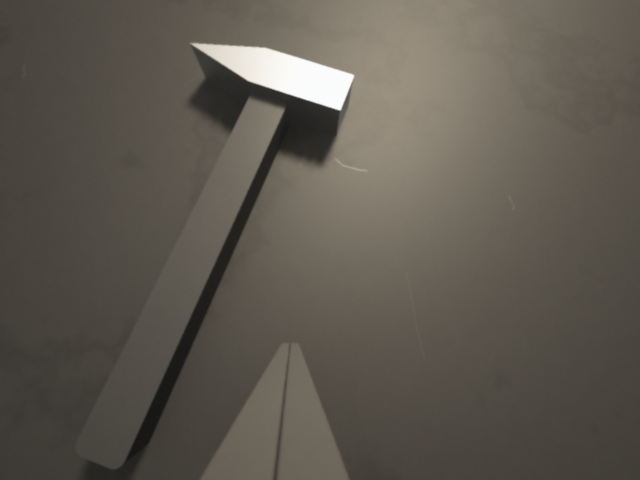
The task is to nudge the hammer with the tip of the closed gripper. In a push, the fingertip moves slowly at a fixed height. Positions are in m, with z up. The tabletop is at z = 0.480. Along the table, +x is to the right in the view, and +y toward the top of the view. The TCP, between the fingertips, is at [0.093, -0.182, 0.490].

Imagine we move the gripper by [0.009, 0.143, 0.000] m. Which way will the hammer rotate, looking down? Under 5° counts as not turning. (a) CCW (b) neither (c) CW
a

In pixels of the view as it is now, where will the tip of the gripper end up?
[311, 90]

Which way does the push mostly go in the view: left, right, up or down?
up
